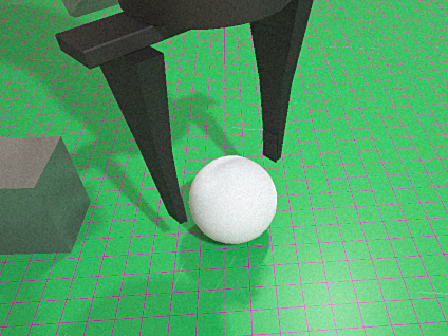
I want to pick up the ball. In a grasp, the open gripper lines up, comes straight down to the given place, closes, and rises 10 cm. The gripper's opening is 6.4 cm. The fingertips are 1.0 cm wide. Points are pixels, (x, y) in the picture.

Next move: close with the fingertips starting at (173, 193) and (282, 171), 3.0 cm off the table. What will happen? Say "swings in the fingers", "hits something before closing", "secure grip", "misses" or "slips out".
secure grip
